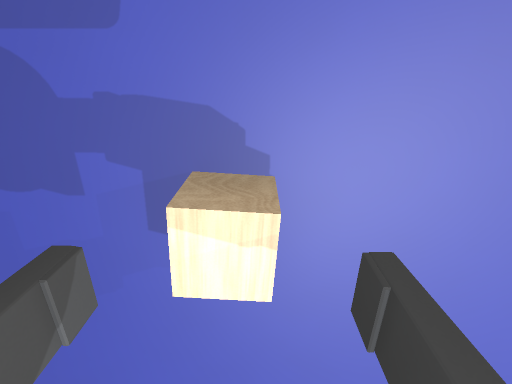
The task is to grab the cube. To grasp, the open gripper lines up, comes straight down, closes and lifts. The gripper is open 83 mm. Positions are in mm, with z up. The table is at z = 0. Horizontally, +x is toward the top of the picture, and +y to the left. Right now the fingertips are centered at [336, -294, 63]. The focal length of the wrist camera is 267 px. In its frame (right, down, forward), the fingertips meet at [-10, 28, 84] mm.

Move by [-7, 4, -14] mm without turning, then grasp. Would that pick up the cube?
No.

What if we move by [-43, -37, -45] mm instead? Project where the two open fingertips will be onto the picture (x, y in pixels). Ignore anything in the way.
[229, 285] and [385, 288]

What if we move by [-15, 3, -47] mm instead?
[147, 237] and [313, 240]

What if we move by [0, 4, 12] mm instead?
[54, 305] and [356, 311]

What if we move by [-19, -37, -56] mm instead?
[228, 234] and [384, 237]

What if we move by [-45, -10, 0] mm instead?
[146, 371] and [366, 376]

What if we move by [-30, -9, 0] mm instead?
[137, 344] and [370, 349]

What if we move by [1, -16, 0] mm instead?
[143, 274] and [409, 279]

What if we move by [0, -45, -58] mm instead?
[243, 200] and [405, 203]
